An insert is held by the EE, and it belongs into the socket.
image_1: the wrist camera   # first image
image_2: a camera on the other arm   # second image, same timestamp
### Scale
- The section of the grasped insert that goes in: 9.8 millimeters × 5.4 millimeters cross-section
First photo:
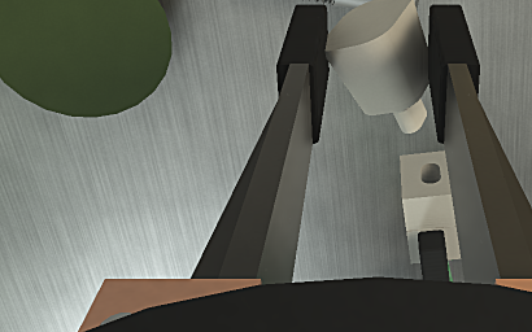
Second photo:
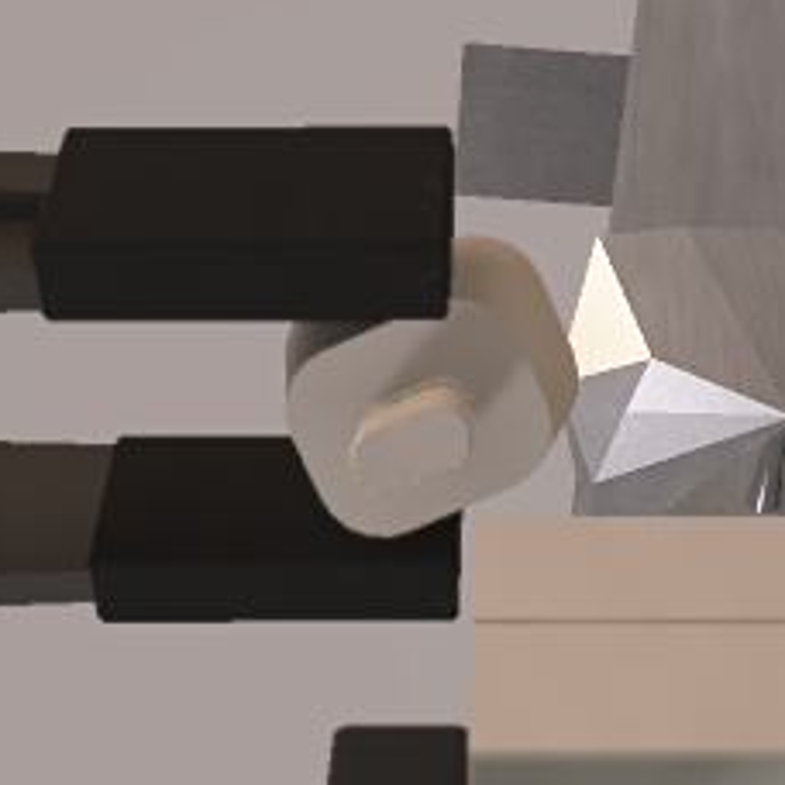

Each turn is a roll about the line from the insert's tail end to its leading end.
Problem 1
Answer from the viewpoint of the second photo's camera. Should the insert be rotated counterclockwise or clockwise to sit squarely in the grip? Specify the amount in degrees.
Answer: Clockwise, 24°
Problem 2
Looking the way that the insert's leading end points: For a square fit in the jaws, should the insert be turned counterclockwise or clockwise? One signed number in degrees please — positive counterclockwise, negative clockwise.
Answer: 24
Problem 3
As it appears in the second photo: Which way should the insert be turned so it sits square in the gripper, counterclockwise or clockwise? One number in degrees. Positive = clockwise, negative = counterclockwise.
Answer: 24
